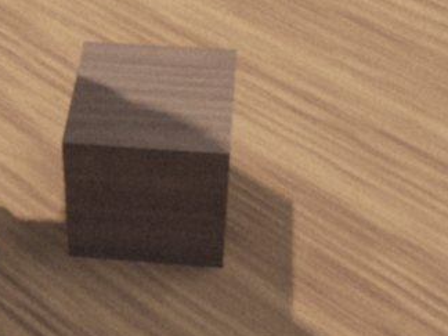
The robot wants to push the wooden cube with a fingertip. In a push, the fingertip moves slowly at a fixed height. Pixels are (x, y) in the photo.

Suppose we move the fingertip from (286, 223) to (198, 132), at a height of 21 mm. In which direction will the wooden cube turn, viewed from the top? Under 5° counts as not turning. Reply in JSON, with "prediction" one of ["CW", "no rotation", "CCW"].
{"prediction": "CCW"}
